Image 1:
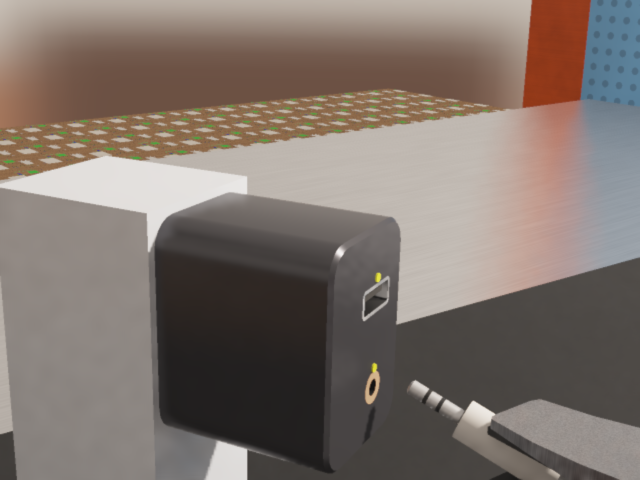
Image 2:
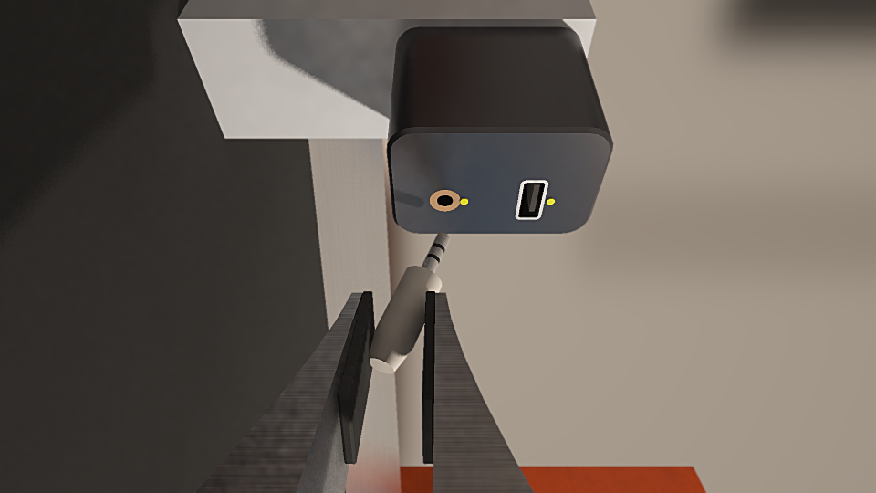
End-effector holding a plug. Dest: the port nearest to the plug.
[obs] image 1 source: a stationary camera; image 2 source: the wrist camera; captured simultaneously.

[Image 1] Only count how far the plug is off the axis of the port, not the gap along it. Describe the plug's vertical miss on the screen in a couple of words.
Too far up
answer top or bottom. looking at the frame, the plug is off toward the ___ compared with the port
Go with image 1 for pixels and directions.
top
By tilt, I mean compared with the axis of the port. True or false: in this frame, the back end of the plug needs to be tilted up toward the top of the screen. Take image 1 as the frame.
True
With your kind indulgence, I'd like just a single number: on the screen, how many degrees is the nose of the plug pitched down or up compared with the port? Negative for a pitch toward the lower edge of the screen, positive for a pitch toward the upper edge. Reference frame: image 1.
+18°
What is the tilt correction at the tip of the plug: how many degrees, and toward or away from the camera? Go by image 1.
11° away from the camera
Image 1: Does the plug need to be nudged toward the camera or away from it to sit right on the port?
Toward it
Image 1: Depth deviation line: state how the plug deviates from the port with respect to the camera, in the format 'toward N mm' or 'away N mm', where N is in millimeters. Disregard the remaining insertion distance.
away 5 mm
